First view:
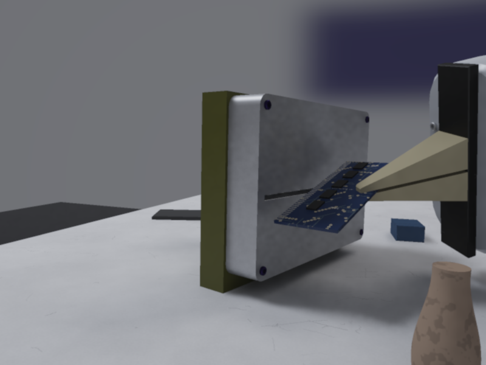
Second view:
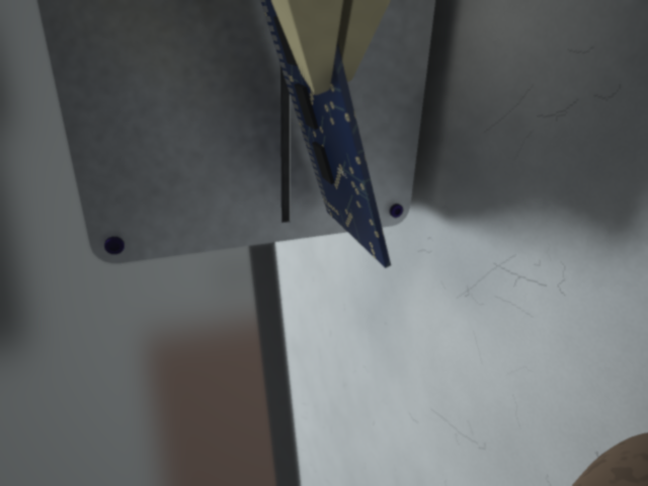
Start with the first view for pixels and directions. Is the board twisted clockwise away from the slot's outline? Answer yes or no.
No

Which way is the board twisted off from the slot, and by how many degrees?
Counterclockwise, 19.4°

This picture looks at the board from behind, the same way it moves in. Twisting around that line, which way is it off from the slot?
Counterclockwise.

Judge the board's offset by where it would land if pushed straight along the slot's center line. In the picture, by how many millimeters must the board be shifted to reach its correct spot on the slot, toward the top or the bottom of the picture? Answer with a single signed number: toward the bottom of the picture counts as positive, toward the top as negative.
+2.0 mm

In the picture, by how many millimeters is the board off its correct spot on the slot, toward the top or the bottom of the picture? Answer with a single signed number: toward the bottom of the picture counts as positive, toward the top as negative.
-2.0 mm
